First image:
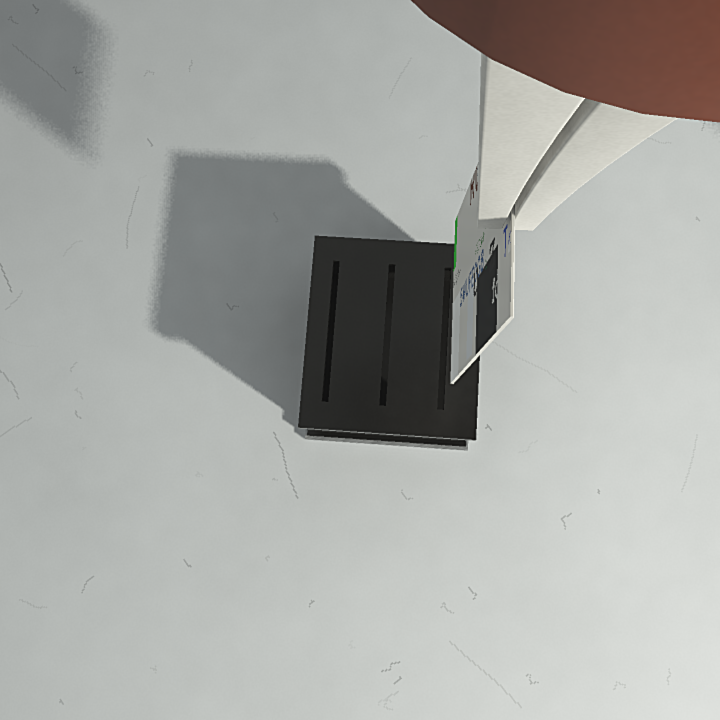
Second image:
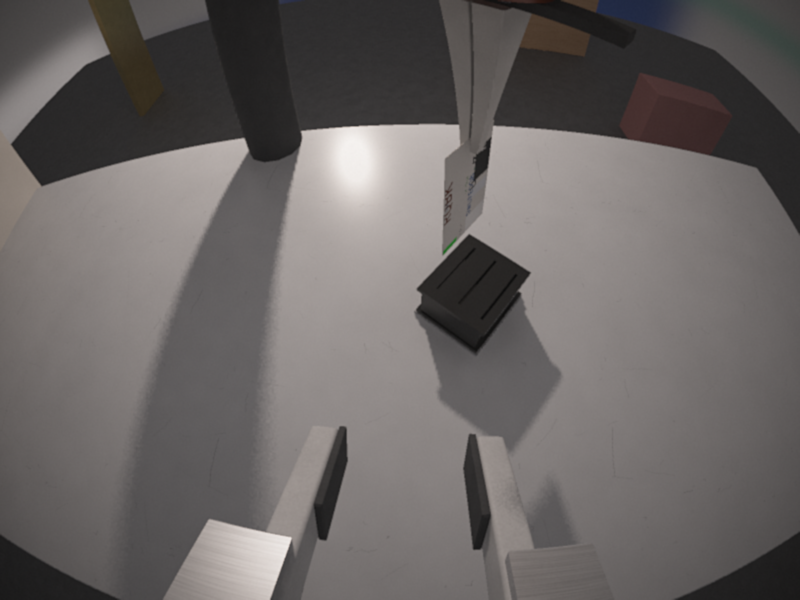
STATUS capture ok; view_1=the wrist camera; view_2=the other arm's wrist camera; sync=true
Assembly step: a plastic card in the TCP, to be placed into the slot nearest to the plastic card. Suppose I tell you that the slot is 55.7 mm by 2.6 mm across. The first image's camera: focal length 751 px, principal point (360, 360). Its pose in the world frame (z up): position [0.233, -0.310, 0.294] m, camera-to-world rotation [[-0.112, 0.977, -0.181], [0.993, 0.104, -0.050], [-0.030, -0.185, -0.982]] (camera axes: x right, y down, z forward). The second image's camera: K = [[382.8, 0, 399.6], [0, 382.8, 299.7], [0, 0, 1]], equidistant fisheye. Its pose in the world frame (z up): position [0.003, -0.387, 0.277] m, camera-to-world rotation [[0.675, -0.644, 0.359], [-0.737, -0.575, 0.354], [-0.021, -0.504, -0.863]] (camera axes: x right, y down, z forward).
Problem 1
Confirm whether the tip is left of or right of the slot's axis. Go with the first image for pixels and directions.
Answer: Left
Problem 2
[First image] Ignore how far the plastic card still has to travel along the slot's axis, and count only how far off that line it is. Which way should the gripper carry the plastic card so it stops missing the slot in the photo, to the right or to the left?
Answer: It should carry it to the right.
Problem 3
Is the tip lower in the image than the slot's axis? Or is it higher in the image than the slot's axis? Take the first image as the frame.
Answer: Higher
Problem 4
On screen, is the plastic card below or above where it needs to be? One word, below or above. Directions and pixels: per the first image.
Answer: above
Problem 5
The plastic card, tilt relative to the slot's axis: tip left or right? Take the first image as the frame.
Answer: Left
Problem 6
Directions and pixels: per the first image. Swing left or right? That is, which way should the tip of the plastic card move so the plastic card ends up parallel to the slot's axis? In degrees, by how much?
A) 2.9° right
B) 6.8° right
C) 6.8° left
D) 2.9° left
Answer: A
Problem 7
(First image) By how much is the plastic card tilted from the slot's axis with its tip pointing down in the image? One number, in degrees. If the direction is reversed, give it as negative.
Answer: 0.0
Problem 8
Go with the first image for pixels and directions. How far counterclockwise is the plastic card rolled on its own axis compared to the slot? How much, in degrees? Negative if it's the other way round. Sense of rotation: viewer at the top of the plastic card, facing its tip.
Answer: 1.2
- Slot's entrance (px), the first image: (444, 337)
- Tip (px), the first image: (454, 300)
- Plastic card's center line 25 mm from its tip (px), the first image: (466, 277)
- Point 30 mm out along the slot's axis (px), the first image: (451, 318)
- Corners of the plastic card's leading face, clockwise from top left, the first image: (454, 225), (457, 225), (453, 379), (450, 379)
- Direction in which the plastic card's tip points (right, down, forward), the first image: [-0.02, 0.19, 0.98]
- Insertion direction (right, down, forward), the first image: [0.03, 0.19, 0.98]
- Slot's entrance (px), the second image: (457, 267)
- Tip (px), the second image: (463, 233)
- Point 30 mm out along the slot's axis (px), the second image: (461, 245)
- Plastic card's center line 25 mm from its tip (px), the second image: (465, 209)
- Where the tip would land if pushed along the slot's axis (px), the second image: (456, 269)
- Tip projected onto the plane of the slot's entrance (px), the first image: (442, 333)
